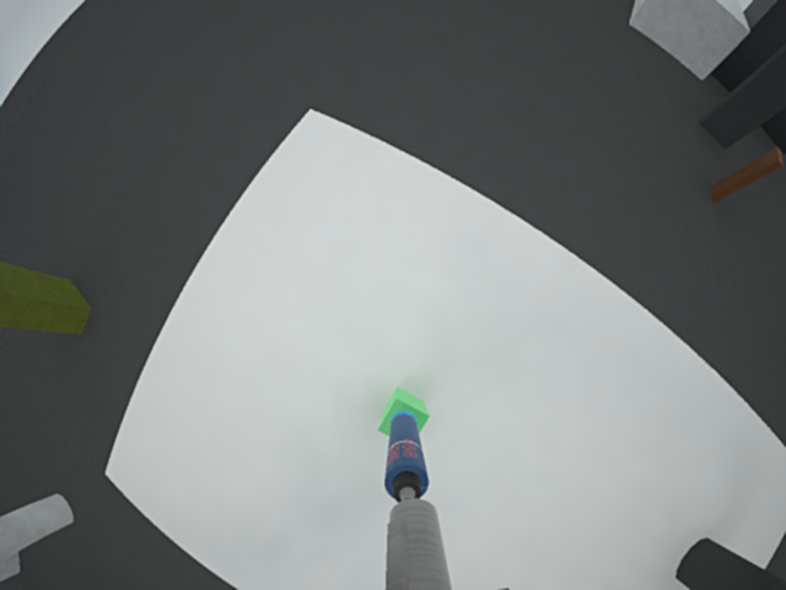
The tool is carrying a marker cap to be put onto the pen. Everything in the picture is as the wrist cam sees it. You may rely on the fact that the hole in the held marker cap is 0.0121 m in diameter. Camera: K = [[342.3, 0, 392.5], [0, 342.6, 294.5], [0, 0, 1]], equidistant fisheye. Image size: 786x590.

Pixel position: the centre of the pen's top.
(407, 501)
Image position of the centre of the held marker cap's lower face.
(413, 516)
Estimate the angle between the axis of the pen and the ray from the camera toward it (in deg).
26.6°
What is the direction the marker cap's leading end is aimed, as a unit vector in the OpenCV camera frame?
[0.01, 0.00, 1.00]
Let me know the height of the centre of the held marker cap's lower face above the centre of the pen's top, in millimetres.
10.7 mm
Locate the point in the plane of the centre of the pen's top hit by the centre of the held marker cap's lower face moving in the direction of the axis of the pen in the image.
(412, 502)
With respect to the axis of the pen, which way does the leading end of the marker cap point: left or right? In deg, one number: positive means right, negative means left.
-0.2
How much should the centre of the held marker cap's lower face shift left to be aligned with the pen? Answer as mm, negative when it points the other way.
1.6
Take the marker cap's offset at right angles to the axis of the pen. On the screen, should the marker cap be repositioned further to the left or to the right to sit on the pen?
It should be repositioned further to the left.
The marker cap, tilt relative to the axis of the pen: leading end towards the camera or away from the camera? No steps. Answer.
Towards
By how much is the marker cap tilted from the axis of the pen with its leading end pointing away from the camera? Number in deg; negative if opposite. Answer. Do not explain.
-8.3
